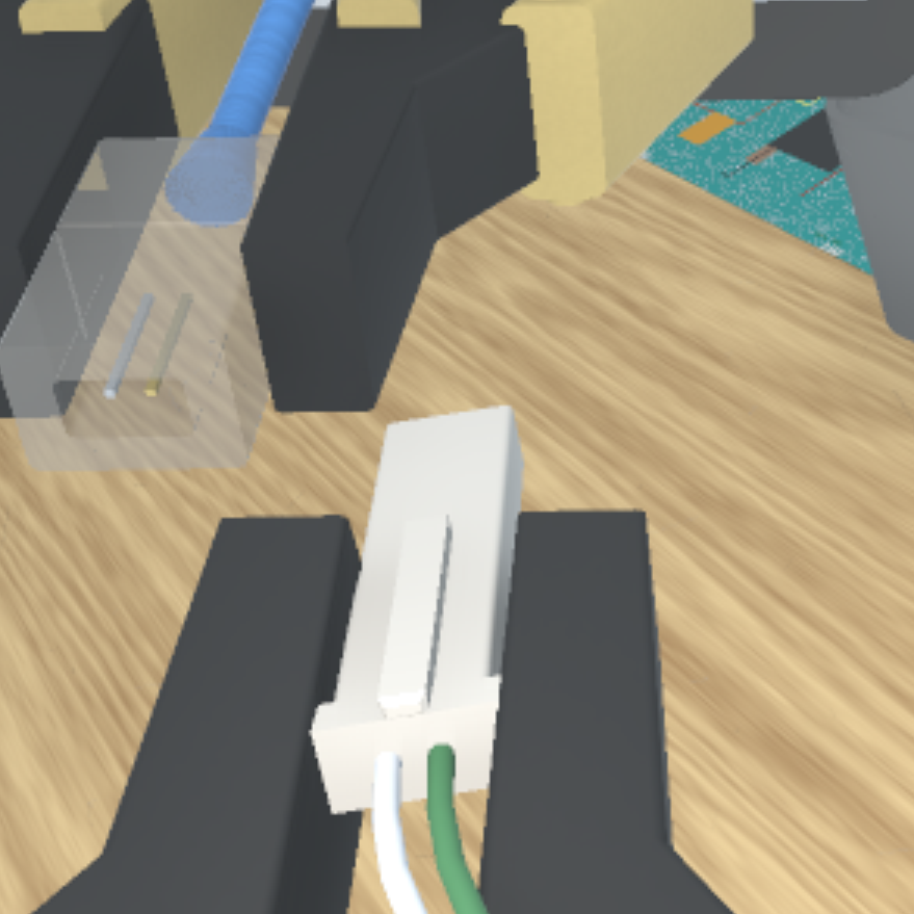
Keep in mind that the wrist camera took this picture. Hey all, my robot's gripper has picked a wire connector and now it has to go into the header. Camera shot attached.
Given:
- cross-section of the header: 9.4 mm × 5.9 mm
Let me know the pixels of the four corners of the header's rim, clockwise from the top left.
(50, 380), (181, 378), (195, 436), (67, 438)

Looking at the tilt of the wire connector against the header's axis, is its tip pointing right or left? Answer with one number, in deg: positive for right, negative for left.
0

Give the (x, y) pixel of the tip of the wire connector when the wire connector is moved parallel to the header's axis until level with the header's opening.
(462, 406)

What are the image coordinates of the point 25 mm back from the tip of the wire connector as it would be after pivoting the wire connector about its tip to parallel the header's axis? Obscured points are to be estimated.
(396, 766)

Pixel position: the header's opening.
(124, 408)

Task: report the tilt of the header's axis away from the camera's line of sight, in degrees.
49 degrees

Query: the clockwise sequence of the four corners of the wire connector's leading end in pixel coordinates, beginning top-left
(385, 421), (512, 401), (525, 465), (400, 485)

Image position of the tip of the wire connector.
(455, 443)

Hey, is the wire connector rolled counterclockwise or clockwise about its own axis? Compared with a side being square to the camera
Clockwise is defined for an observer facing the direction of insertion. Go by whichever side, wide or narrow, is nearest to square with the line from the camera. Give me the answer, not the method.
counterclockwise

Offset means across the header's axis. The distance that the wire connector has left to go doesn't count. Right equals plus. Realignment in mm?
-23.3 mm

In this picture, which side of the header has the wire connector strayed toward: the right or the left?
It has strayed toward the right.

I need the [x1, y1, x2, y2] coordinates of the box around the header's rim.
[50, 378, 195, 438]

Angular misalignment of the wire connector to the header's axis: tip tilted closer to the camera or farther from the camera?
farther

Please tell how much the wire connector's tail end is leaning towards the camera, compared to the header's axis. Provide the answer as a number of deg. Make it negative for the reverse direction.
12

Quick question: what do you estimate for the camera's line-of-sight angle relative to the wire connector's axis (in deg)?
36 degrees

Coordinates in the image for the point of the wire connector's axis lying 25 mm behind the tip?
(421, 704)

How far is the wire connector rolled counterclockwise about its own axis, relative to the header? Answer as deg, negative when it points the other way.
6

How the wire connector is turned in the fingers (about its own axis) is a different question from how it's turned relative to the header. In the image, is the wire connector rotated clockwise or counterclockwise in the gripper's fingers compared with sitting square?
counterclockwise

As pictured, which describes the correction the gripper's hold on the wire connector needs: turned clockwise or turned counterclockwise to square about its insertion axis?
It needs to be turned clockwise.
